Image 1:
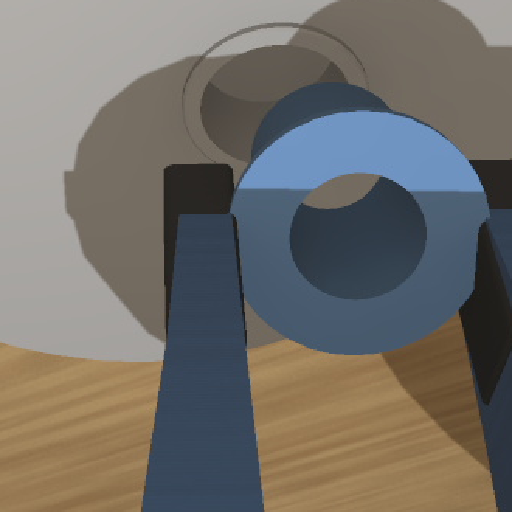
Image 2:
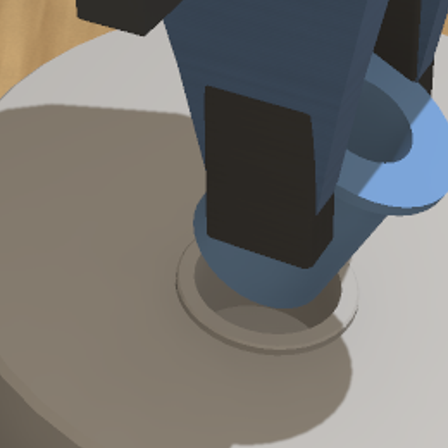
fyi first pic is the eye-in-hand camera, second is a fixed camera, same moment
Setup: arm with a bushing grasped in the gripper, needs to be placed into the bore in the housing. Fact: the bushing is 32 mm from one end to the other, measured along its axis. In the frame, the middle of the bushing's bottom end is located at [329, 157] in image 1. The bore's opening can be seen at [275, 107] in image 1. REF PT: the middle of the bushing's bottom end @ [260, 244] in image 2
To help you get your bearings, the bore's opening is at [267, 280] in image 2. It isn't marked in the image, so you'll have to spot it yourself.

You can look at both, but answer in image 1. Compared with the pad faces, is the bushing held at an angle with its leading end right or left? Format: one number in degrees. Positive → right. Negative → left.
3
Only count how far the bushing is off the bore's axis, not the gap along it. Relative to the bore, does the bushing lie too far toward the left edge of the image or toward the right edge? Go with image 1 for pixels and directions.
It lies too far toward the right edge.
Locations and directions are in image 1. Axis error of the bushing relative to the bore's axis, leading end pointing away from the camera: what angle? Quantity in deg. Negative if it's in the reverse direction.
23
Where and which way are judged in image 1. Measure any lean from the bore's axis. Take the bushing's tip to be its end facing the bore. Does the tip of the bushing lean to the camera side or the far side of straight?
It leans to the far side, by 23°.
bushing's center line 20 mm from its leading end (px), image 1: [345, 203]
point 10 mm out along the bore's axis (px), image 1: [282, 147]
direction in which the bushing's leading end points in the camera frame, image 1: [0.04, -0.28, 0.96]
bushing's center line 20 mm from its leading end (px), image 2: [322, 167]
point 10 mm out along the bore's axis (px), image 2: [274, 234]
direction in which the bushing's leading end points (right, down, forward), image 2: [-0.40, 0.67, 0.63]
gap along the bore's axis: 13.2 mm
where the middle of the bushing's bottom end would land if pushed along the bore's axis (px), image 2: [252, 305]
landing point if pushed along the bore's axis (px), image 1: [317, 105]
